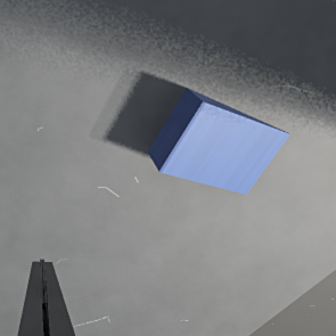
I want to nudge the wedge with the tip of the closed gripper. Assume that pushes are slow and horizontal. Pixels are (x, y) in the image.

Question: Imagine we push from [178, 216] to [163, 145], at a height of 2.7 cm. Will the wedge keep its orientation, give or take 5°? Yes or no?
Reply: No
